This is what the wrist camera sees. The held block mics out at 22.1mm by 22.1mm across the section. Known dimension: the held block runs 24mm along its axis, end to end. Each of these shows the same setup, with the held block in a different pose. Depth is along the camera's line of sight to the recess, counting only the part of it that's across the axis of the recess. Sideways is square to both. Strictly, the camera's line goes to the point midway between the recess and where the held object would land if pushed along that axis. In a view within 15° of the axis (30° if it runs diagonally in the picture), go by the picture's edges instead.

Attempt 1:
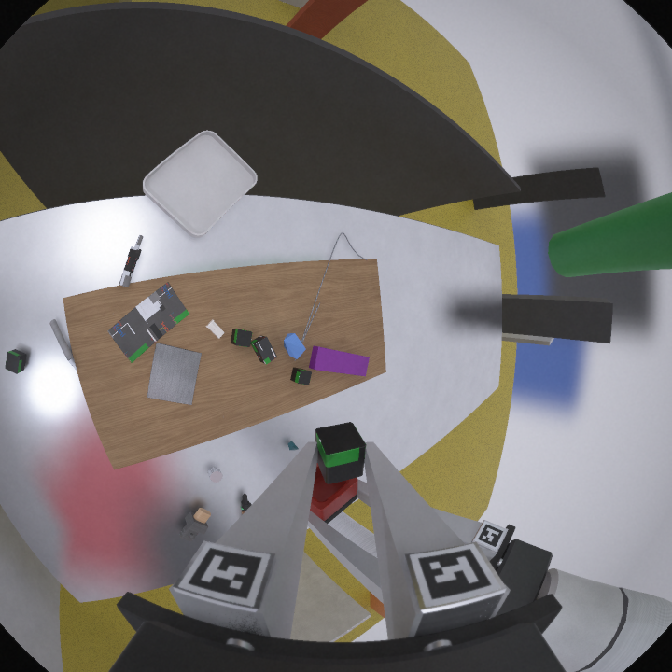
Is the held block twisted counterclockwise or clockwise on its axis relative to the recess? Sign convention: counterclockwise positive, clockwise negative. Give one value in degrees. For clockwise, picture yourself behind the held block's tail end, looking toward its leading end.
-27
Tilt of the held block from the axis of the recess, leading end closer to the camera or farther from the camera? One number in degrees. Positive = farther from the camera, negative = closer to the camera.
-2
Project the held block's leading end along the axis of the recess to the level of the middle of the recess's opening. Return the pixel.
(340, 488)

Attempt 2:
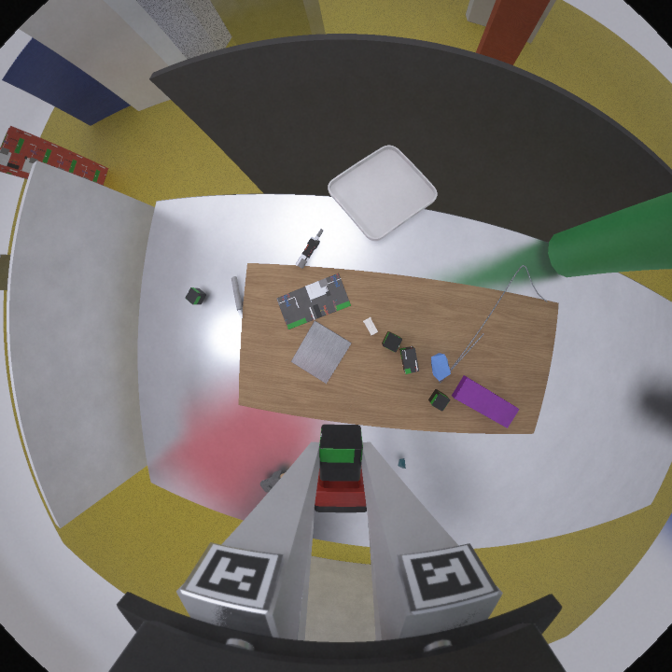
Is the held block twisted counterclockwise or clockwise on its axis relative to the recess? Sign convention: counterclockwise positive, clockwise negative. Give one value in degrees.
0
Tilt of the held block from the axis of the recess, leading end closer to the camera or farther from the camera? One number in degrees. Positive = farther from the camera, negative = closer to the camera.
-1
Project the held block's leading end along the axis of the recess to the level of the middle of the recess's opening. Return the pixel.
(339, 486)

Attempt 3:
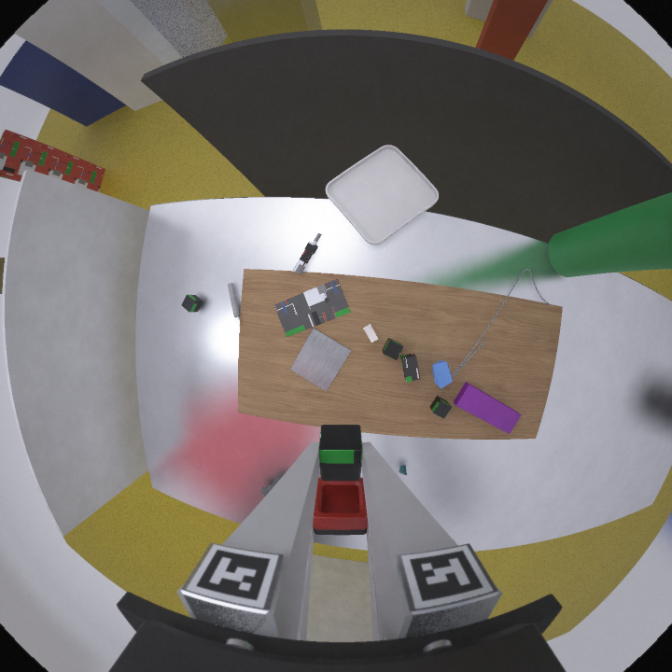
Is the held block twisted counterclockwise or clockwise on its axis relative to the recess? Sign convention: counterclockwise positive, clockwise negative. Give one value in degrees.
0
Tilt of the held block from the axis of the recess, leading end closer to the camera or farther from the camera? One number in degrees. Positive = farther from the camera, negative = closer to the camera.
0
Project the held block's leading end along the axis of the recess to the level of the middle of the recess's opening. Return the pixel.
(340, 496)

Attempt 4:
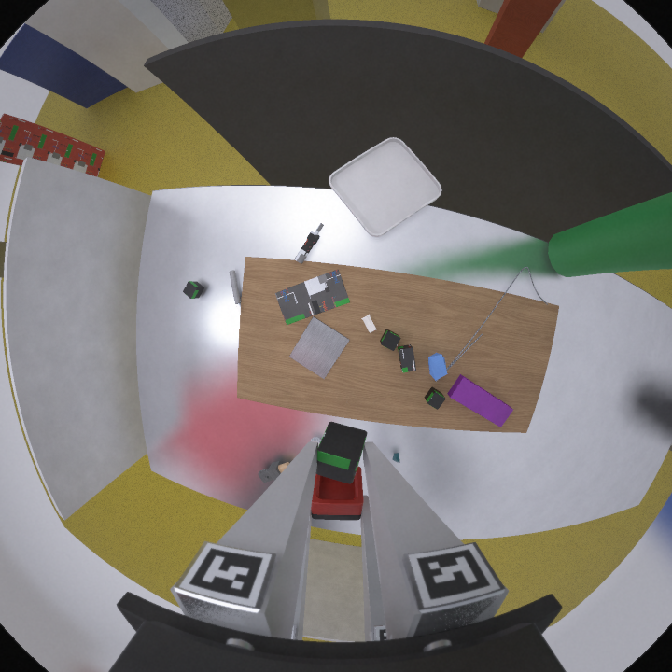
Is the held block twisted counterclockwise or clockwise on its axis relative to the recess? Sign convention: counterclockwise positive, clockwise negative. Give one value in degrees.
-15
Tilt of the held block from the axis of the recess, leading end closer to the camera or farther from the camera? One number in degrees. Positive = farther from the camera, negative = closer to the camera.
+9
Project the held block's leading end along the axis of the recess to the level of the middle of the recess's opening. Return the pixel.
(337, 494)

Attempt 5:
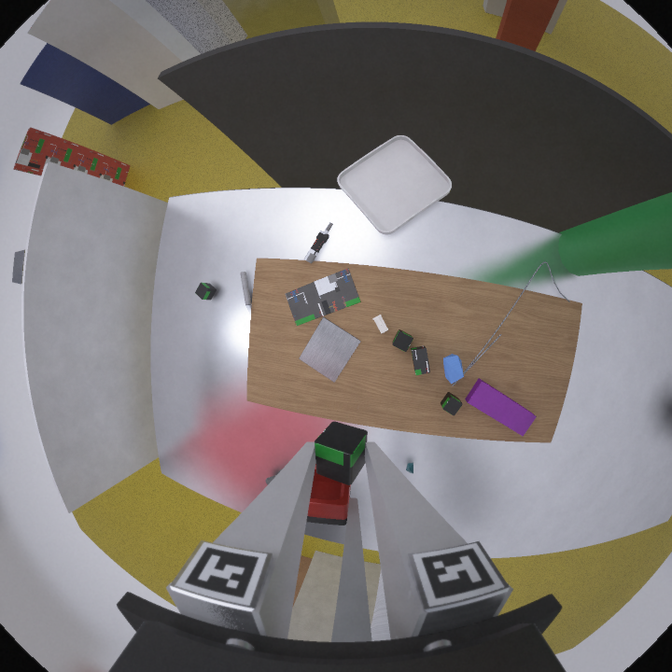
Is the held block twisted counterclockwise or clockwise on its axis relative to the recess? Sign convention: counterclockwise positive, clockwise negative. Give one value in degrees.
-21
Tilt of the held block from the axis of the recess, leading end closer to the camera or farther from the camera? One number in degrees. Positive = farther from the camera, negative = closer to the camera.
0
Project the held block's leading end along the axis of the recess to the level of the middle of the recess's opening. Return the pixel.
(341, 481)

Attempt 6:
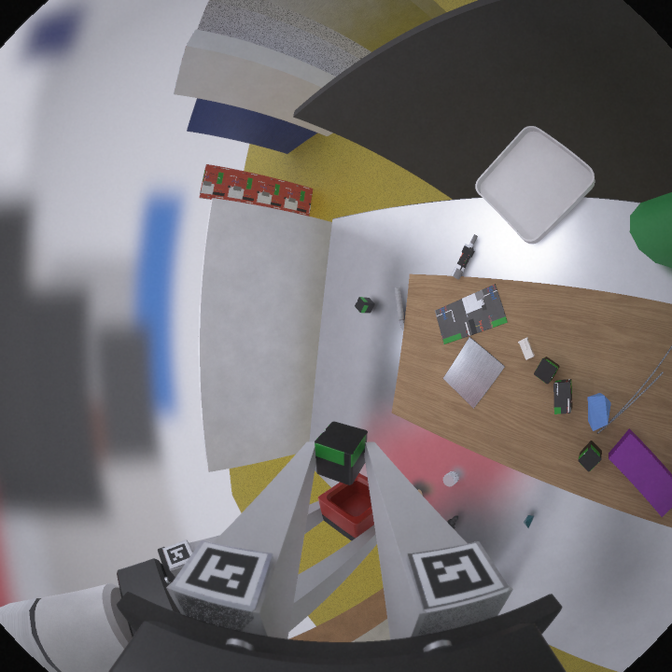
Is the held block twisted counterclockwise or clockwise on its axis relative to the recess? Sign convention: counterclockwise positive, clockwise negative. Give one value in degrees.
+21
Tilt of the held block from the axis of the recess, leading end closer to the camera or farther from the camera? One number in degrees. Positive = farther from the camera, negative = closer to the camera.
+7
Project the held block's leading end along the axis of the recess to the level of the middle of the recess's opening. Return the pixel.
(345, 492)

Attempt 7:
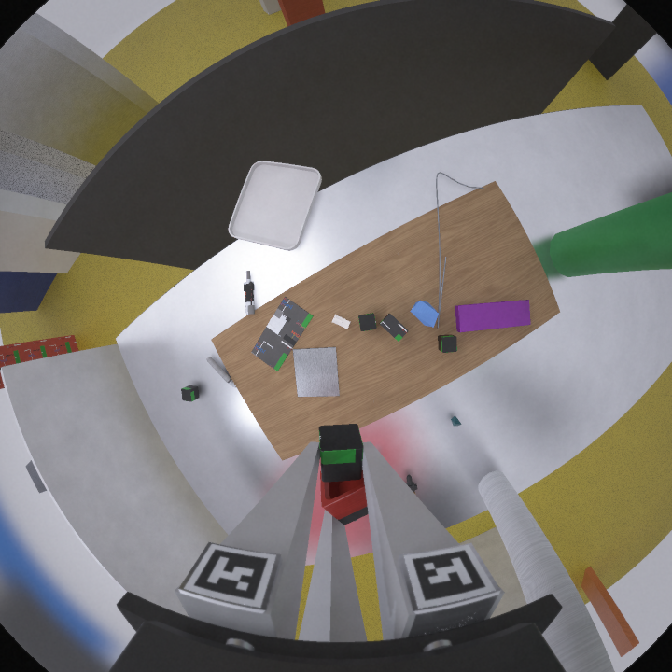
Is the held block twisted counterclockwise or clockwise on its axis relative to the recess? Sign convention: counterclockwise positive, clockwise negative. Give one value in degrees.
-1
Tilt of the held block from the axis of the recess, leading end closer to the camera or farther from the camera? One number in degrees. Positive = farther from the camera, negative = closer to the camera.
+20
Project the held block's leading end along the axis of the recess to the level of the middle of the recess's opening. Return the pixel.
(346, 474)

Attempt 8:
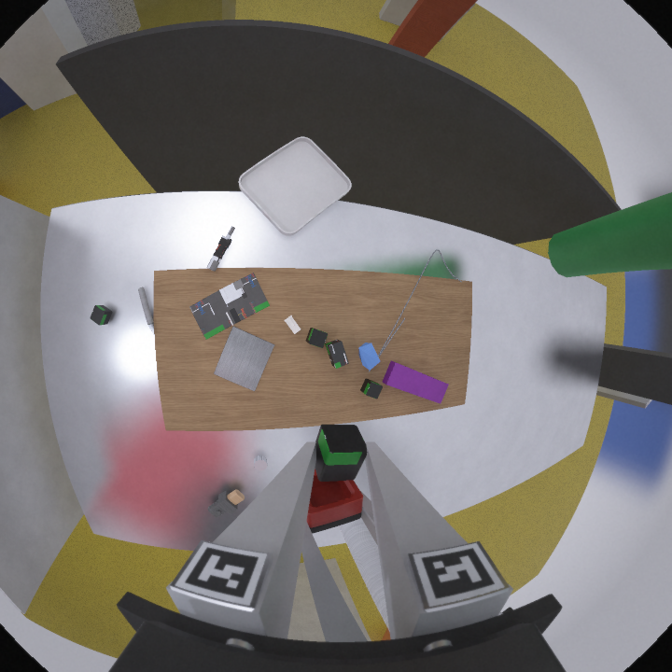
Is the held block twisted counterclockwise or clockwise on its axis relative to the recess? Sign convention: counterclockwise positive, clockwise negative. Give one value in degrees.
-6
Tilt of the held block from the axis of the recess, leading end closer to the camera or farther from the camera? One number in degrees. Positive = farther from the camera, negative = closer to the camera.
+3
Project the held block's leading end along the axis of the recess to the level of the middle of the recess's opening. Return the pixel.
(333, 481)
